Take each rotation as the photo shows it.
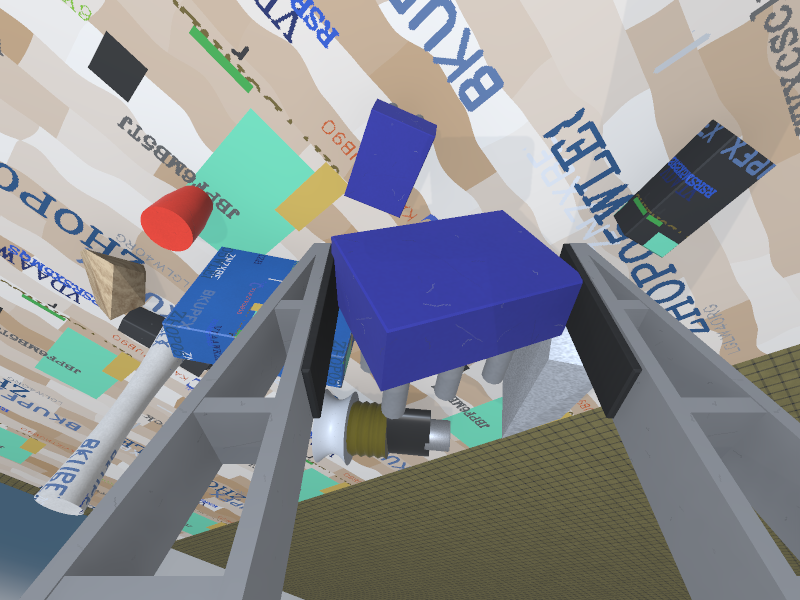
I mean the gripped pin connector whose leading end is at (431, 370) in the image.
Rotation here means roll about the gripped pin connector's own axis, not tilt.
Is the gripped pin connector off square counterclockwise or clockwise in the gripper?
counterclockwise
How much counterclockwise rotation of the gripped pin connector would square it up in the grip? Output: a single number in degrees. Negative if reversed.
-25
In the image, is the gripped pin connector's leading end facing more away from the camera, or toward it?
away
